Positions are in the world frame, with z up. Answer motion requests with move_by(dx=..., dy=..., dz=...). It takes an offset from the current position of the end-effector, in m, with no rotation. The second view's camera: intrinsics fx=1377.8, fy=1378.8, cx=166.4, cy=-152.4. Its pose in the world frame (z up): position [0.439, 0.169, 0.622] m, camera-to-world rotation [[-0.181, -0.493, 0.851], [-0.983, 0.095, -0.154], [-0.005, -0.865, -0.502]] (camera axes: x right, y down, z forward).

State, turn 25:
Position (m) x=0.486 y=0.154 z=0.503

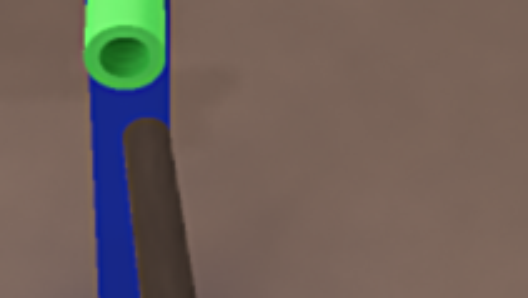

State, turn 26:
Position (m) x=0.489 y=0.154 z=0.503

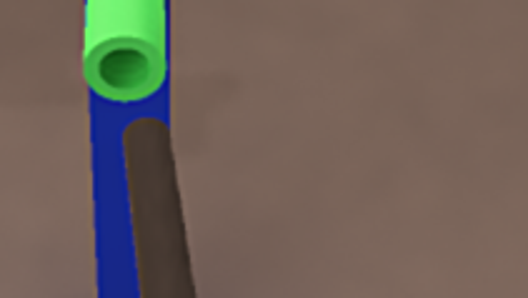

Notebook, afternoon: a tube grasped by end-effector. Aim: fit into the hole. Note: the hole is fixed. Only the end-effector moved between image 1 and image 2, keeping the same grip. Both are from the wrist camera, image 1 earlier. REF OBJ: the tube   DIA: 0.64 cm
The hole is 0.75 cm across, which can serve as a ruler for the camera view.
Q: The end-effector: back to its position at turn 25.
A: move_by(dx=-0.003, dy=0.000, dz=0.000)
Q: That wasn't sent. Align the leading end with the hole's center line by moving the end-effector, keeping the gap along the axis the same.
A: move_by(dx=0.000, dy=0.003, dz=0.000)
